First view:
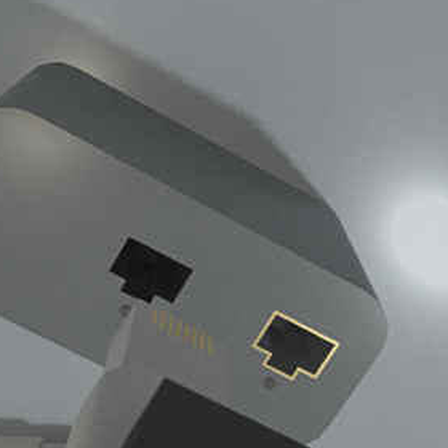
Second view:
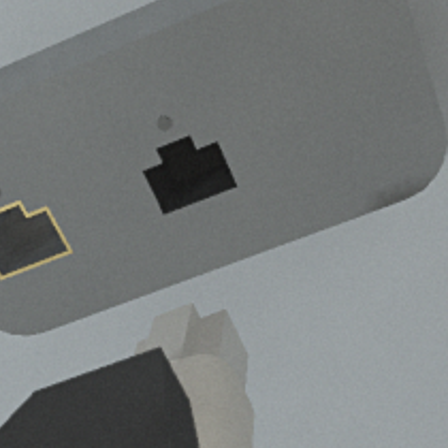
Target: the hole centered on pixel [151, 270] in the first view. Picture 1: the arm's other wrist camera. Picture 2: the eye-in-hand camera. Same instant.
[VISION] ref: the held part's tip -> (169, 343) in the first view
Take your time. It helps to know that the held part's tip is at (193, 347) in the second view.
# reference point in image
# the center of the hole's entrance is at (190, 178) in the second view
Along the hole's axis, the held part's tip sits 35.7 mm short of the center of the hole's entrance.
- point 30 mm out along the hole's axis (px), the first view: (135, 380)
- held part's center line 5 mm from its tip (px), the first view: (165, 368)
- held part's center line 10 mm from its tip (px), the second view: (185, 387)
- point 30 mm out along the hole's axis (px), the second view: (161, 258)
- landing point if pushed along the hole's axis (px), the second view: (220, 237)
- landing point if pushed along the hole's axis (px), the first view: (178, 221)

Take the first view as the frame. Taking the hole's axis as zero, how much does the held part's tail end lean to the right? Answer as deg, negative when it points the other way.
-2

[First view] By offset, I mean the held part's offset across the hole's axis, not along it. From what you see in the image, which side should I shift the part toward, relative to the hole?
The left

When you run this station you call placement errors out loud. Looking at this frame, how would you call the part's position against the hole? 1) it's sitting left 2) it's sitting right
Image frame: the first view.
2

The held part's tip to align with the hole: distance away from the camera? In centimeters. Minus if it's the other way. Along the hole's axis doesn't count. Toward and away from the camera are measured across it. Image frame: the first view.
0.92

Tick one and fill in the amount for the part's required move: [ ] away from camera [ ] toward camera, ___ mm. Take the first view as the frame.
Away from camera, 9.2 mm

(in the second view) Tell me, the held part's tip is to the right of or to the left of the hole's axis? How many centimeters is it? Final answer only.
0.67 cm right

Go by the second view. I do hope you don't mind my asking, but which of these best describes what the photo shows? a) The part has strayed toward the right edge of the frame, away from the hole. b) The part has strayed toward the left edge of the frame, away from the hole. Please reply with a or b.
a
